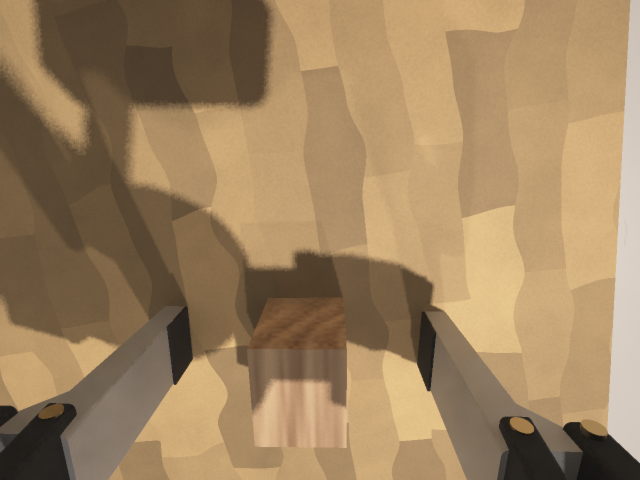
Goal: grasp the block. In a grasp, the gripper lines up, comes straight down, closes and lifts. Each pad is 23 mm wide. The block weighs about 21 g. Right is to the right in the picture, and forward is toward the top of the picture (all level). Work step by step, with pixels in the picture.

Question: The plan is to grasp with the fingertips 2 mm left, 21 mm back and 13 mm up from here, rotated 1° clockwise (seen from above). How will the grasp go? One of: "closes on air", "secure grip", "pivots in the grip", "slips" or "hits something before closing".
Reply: Open fingertips: [177, 398] and [417, 407]
Their height above the table: 13 mm
Way in: clear.
The fingers overlap it by 22 mm from their tips.
Width at the pads: 28 mm
Once gripped, the pads press on it head-on.
Weight: about 21 g
Center of mass: [303, 364], 15 mm horizontally from the middle of where it's gripped
The pads can hold that.
Answer: secure grip
